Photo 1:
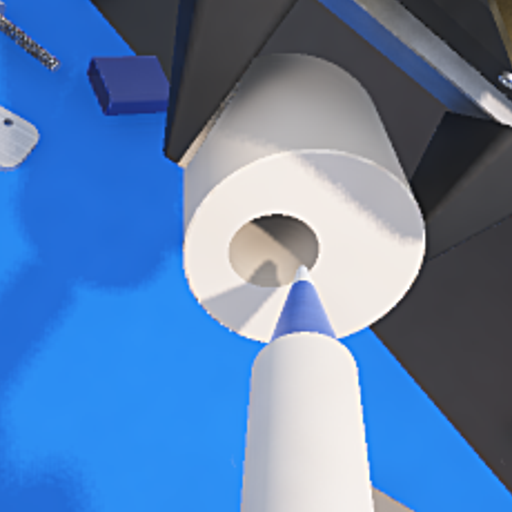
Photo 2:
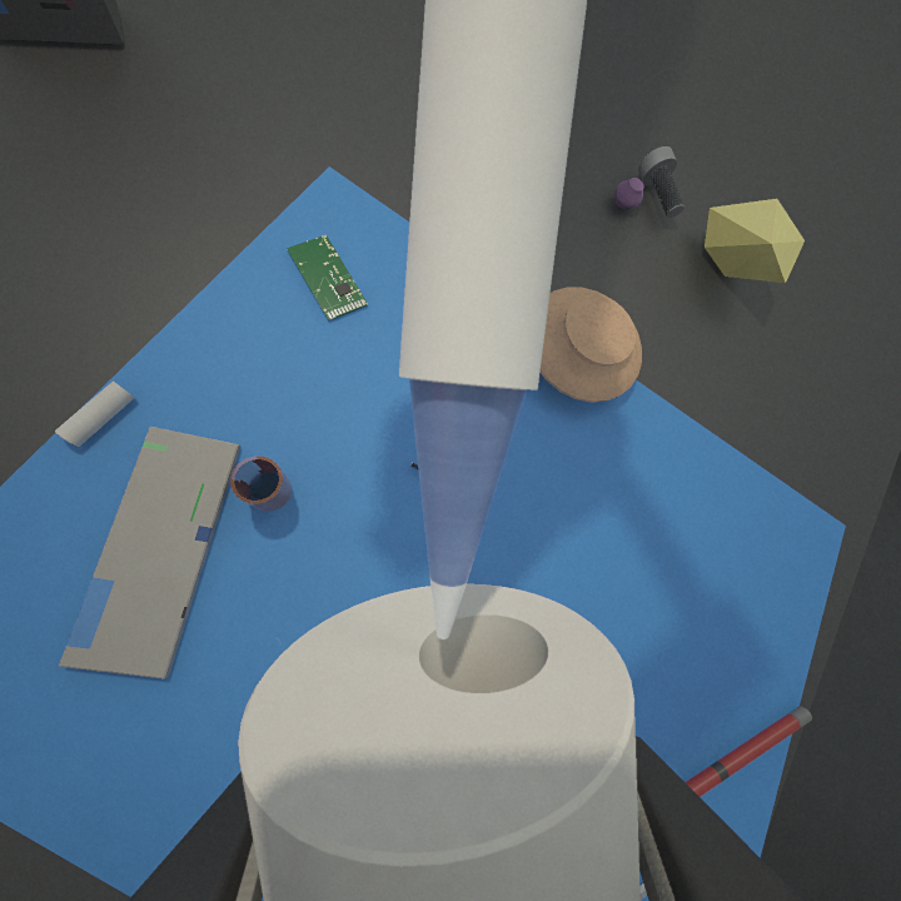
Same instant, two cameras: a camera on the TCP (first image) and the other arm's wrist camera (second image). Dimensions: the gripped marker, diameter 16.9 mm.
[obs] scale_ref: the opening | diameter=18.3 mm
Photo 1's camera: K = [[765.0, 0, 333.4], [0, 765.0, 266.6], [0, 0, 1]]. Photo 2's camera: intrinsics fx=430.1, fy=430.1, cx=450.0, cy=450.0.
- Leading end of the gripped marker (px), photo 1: (302, 269)
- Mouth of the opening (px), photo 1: (274, 252)
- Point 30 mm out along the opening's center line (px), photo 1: (290, 357)
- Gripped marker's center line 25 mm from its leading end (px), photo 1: (303, 342)
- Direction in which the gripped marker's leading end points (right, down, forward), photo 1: [-0.04, -0.49, 0.87]
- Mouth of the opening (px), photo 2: (482, 648)
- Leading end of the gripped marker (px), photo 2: (442, 635)
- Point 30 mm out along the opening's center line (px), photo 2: (465, 439)
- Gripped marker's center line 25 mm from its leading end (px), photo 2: (460, 457)
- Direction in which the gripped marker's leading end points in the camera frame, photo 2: [-0.09, 0.98, 0.18]
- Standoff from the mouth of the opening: 4 mm
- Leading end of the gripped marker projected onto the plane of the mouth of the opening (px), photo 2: (445, 659)
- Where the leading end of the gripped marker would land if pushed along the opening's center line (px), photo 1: (300, 258)
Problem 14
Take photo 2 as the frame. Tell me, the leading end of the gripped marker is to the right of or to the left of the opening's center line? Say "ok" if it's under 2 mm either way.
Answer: Left
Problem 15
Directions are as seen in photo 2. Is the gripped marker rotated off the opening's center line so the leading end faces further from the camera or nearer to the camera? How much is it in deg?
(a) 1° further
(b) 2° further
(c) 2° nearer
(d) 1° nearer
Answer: b
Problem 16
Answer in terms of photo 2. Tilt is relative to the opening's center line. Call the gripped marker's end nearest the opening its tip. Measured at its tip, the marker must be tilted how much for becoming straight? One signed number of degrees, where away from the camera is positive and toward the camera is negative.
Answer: -2°
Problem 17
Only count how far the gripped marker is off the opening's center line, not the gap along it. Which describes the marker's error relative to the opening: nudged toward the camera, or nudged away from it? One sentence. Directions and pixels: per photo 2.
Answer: It's nudged toward the camera.
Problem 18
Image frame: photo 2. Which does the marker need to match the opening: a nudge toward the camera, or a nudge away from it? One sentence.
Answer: It needs a nudge away from the camera.
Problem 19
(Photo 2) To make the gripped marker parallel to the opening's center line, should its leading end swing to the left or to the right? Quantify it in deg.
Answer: 10° right
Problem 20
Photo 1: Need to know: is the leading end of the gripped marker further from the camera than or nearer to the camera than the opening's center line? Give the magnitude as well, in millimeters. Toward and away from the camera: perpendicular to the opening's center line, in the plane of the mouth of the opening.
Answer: 3 mm further
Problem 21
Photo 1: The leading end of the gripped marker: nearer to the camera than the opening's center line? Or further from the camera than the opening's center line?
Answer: Further
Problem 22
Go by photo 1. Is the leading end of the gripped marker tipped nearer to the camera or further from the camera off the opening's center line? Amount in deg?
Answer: 9° further
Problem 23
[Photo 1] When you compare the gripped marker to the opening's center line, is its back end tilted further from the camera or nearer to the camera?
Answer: Nearer
